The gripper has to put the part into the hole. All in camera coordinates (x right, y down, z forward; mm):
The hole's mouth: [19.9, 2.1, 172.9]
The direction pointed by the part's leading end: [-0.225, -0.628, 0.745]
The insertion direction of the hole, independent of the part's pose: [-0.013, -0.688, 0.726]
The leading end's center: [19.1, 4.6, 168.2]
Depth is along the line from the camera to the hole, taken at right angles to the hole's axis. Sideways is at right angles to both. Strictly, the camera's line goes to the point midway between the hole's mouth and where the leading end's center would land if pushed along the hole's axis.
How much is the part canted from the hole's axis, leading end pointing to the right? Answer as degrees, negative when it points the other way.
-13
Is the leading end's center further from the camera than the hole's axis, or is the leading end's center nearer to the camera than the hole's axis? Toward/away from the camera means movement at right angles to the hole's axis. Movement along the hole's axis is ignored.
Nearer
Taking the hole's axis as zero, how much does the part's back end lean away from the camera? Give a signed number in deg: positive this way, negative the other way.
-1
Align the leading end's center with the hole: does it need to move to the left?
No
